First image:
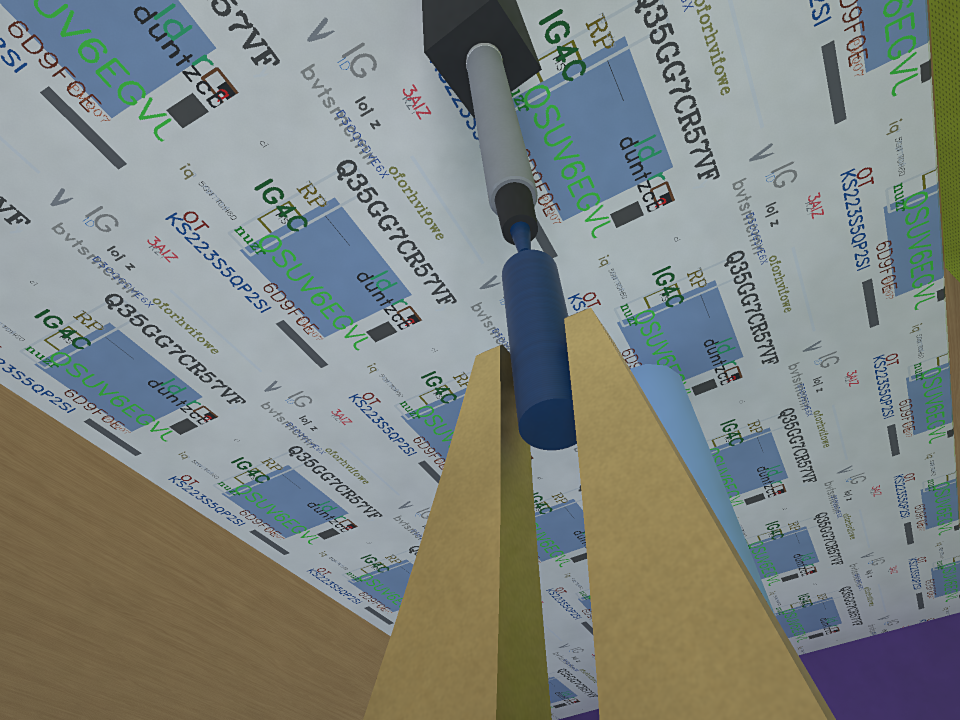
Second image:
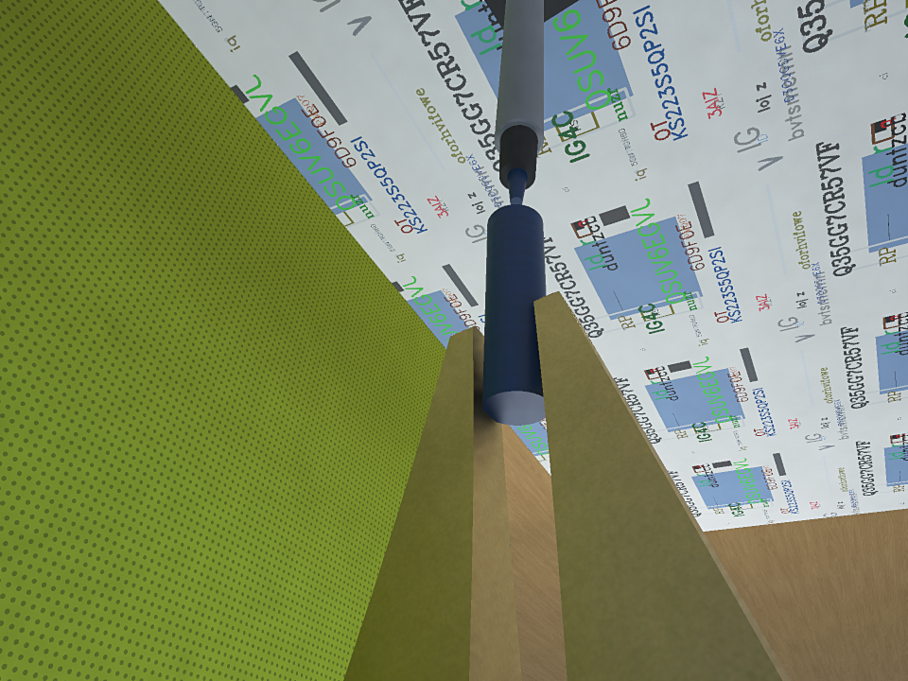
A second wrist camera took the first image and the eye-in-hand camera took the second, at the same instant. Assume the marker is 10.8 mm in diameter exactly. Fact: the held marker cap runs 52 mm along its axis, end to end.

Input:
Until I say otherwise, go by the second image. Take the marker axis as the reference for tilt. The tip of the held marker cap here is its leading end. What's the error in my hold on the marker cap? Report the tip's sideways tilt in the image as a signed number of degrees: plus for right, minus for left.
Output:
-2°

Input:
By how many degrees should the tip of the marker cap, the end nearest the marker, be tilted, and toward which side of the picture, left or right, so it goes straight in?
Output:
2° to the right

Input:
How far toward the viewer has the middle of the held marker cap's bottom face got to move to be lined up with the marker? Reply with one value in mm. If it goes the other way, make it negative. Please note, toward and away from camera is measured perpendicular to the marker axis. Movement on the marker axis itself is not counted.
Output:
0.0

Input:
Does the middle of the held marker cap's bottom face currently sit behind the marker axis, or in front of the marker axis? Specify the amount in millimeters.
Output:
0.0 mm

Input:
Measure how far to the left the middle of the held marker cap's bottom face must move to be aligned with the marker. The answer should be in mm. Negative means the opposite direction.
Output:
-0.1

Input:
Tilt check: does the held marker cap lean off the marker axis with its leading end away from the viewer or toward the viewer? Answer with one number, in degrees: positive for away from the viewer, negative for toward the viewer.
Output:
-4

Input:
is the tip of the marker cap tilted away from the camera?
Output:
no
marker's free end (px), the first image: (525, 253)
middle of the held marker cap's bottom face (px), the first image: (529, 273)
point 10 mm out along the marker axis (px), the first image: (530, 276)
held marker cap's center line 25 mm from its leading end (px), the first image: (540, 335)
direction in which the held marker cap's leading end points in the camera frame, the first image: [-0.04, -0.64, 0.77]
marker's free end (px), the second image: (516, 202)
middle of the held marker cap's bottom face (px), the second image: (515, 224)
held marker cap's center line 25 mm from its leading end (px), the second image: (515, 302)
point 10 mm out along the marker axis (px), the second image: (515, 227)
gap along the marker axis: 8.7 mm
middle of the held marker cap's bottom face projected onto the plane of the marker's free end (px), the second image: (516, 202)
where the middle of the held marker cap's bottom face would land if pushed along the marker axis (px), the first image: (525, 253)
